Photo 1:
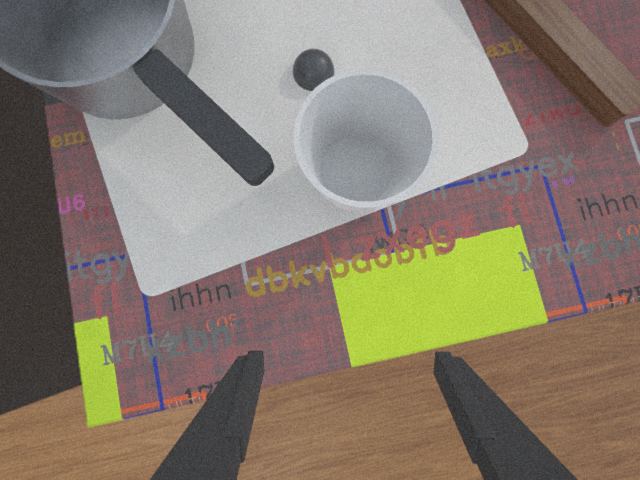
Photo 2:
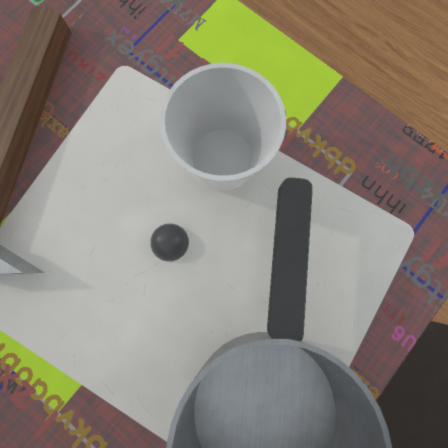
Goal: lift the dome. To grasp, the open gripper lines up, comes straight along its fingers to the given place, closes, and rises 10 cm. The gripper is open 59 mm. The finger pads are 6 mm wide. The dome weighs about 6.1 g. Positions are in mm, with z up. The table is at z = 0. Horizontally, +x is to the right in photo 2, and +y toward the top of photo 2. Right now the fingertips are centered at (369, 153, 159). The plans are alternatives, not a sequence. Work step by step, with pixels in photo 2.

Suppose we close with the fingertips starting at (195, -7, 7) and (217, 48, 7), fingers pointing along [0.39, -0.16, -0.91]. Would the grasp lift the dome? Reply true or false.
Open fingertips: (139, 269) and (167, 206)
Their height above the table: 7 mm
Way in: clear.
The fingers overlap it by 4 mm from their tips.
They meet a corner or a slope.
That's too steep for friction to hold.
Answer: false

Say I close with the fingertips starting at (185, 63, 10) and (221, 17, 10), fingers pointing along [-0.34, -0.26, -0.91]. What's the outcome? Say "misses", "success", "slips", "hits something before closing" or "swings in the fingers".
Open fingertips: (131, 188) and (170, 241)
Their height above the table: 10 mm
Way in: a finger hits the dome at (173, 238).
Answer: hits something before closing
